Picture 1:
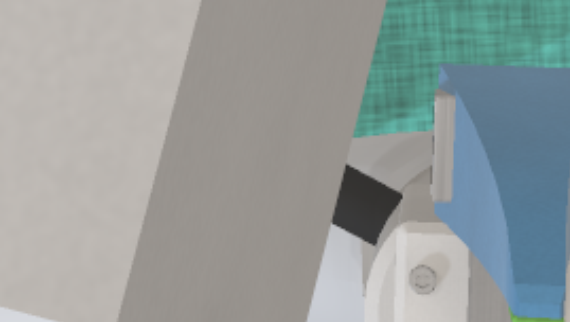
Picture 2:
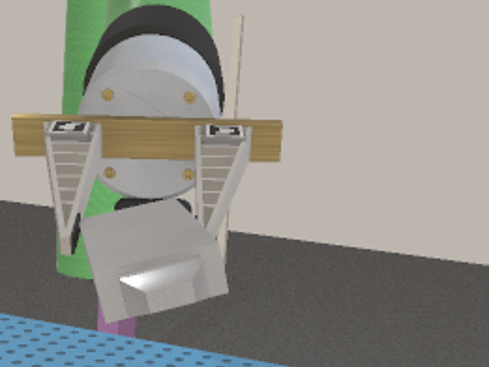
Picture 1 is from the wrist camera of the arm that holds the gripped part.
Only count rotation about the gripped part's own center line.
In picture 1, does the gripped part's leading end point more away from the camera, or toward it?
away

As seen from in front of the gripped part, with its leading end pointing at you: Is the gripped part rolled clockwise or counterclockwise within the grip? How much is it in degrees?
counterclockwise, 12.6°

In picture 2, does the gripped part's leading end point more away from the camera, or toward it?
toward

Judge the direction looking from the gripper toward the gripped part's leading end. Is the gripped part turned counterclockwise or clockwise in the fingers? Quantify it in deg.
clockwise, 12.6°
